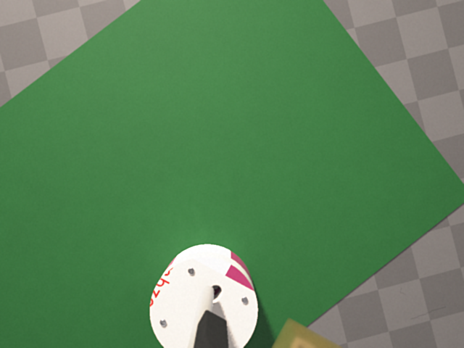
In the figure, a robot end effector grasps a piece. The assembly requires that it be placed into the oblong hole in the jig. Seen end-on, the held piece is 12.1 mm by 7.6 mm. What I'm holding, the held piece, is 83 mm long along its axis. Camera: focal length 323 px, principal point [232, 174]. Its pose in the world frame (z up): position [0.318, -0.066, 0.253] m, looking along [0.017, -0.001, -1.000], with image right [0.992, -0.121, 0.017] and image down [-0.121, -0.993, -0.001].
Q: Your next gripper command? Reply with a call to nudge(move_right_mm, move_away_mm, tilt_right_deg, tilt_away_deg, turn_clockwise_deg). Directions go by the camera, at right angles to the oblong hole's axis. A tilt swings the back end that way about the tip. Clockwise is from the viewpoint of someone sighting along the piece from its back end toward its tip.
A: nudge(5.0, 1.9, 0, 0, 0)

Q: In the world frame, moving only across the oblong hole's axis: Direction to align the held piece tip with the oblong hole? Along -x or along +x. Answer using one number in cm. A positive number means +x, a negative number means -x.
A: 0.44

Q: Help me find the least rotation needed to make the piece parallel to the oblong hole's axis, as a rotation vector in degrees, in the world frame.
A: [0, 0, 0]

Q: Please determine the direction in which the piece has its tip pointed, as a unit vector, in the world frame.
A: [0.00, 0.00, -1.00]

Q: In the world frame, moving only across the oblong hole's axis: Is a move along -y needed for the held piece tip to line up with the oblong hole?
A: Yes

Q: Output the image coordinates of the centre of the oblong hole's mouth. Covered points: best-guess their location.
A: [214, 294]

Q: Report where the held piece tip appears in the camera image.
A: [206, 294]

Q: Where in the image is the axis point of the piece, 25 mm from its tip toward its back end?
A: [203, 310]

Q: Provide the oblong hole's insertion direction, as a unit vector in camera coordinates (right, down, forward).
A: [-0.02, 0.00, 1.00]

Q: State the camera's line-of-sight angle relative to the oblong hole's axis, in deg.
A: 21°

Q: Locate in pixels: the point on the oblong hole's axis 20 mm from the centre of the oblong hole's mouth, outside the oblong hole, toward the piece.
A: [213, 306]

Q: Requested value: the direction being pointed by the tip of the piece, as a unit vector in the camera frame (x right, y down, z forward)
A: [-0.02, 0.00, 1.00]

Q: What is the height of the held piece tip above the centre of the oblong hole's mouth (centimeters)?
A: 0.69 cm

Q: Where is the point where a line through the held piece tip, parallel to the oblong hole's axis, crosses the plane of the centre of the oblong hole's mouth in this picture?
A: [207, 290]
